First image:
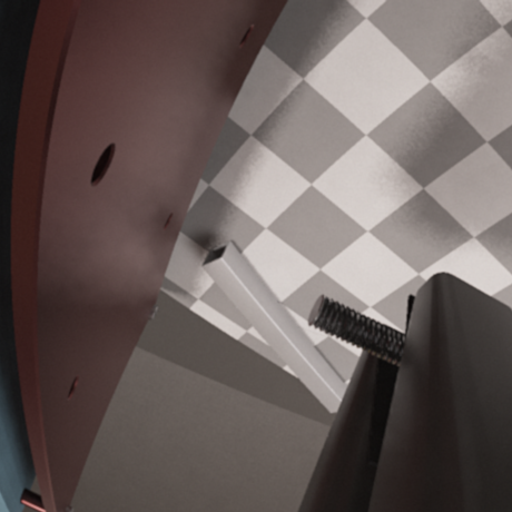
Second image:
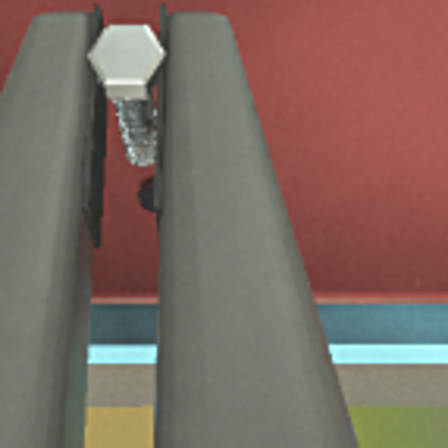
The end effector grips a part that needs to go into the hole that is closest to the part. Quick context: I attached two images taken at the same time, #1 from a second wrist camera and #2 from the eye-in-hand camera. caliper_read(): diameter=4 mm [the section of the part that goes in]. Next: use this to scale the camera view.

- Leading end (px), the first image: (314, 309)
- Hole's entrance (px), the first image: (103, 164)
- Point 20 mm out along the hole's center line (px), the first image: (251, 238)
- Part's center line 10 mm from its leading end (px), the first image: (391, 345)
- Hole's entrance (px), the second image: (156, 192)
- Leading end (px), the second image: (142, 149)
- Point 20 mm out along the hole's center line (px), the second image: (147, 135)
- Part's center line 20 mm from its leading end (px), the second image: (129, 71)
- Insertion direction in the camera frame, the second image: [0.00, 0.50, 0.87]
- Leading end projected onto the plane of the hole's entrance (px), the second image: (157, 234)
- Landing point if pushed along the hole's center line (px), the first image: (77, 194)
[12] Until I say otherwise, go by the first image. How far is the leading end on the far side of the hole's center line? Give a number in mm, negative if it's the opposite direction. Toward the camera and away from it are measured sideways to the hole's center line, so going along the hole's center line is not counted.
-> -3.9
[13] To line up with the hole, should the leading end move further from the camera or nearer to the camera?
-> Further
